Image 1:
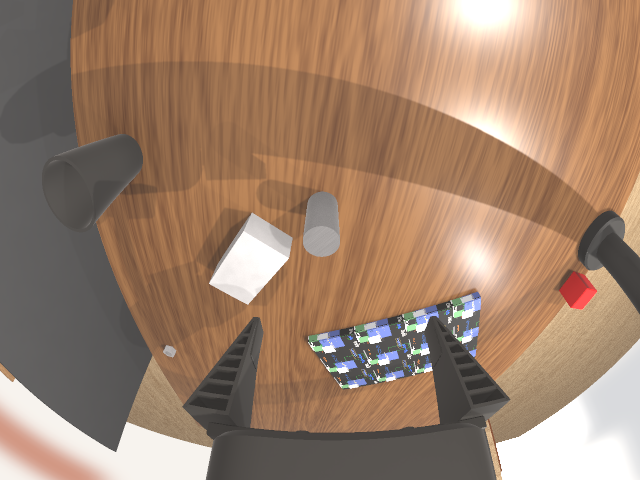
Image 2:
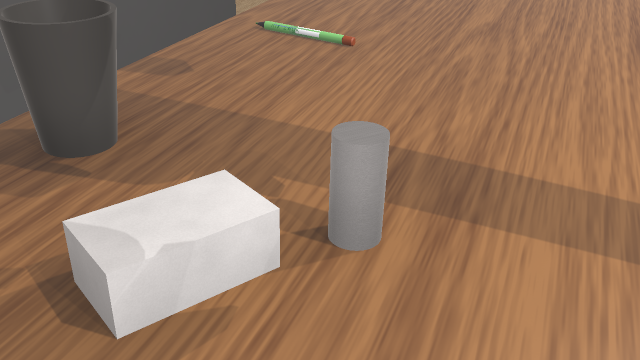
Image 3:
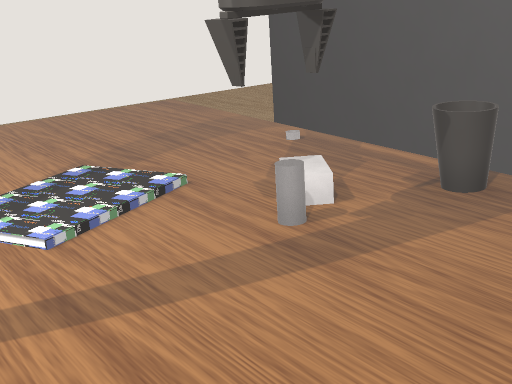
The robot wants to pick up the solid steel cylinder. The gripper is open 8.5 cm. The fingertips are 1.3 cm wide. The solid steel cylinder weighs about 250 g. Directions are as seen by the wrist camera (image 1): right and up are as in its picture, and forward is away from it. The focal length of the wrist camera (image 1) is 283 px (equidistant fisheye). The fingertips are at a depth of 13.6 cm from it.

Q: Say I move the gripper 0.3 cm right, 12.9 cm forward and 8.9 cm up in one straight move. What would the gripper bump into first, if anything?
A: The solid steel cylinder

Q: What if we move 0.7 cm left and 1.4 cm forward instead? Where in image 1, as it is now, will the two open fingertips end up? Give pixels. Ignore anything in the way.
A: (255, 317) and (407, 318)

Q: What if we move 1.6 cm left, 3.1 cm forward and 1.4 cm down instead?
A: (247, 330) and (383, 332)

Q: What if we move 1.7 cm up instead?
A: (260, 291) and (428, 291)

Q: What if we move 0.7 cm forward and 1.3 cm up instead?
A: (263, 297) and (423, 297)

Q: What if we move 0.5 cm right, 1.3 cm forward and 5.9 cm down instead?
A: (280, 408) and (417, 405)

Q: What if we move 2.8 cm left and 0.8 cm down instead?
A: (211, 336) and (373, 342)

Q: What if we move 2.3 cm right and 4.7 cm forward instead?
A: (309, 304) and (432, 302)
